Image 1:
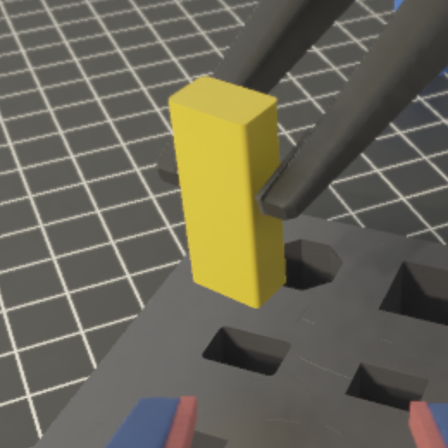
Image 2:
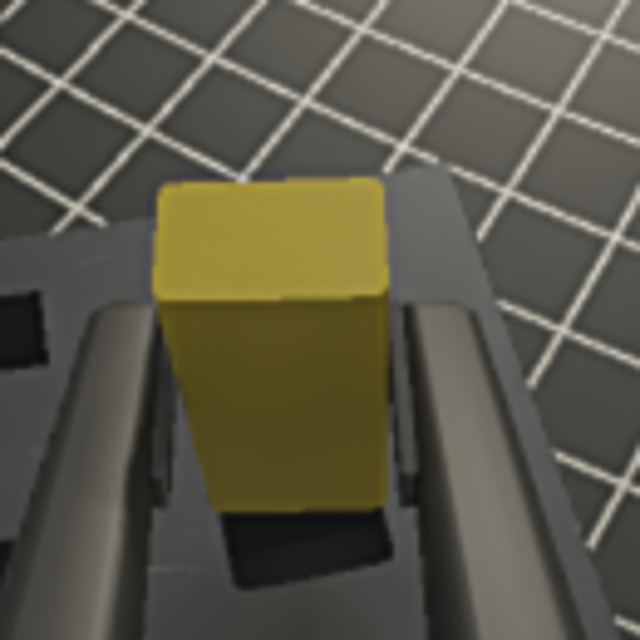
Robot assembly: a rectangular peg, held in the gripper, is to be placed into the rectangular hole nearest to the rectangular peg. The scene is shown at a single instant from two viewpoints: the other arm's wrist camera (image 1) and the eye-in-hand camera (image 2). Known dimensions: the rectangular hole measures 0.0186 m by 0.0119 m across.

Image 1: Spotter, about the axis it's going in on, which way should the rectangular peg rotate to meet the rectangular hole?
Counterclockwise
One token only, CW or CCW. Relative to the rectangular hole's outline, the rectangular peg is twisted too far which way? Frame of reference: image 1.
CW
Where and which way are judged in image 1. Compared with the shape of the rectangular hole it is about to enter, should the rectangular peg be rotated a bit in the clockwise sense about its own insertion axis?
No
